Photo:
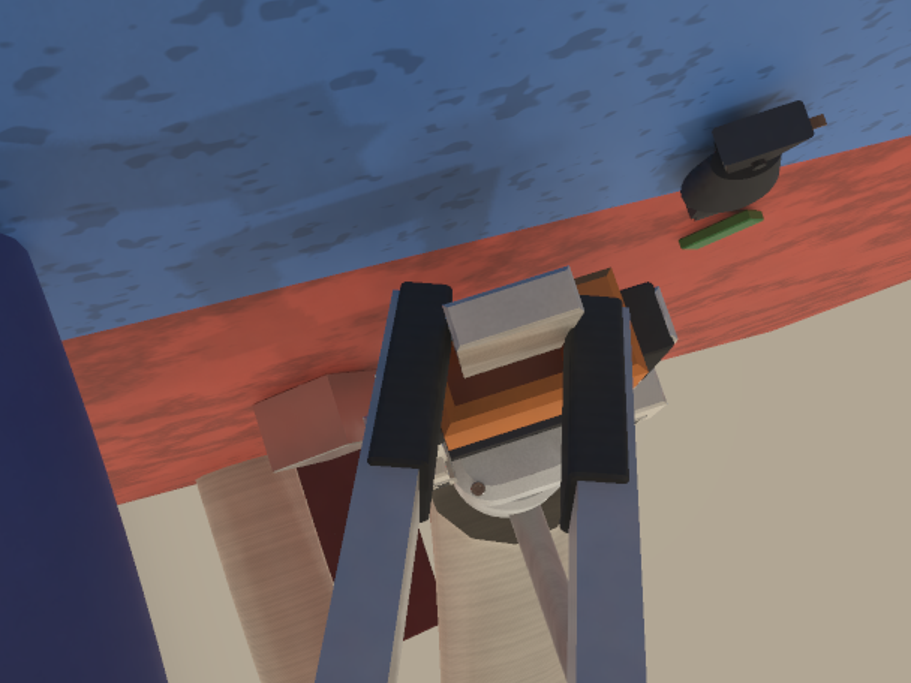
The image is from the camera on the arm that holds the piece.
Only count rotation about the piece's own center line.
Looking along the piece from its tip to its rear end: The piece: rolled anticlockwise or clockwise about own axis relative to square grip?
Clockwise

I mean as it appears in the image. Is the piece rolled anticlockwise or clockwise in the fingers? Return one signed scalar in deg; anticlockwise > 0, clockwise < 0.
22.2
